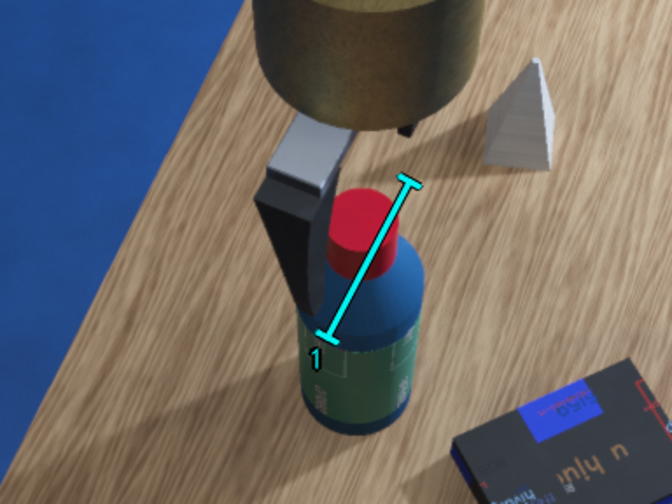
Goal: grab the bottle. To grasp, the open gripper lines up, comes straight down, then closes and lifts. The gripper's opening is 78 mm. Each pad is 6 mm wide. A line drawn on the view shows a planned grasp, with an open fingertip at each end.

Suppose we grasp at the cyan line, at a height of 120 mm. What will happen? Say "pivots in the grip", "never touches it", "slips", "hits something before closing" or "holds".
holds
